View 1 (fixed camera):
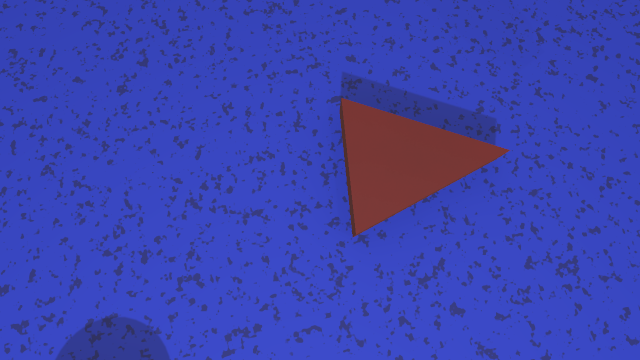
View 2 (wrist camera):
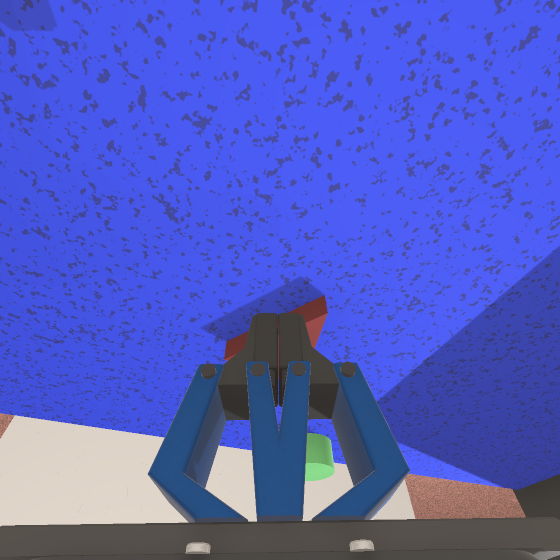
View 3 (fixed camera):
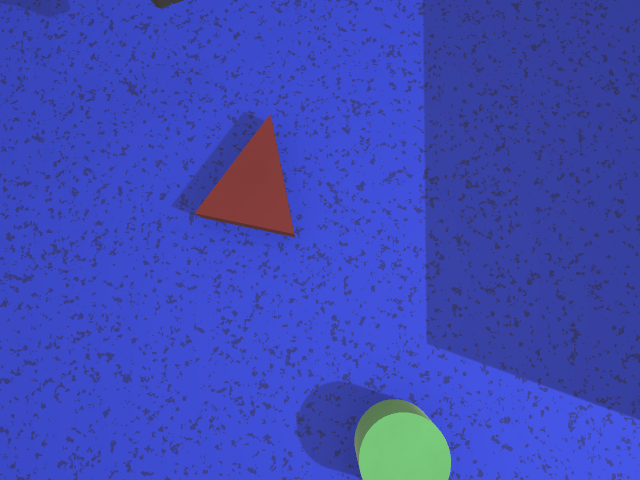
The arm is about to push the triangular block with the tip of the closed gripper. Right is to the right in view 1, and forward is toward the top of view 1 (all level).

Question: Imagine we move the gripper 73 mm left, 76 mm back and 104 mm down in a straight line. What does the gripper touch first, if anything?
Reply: The triangular block
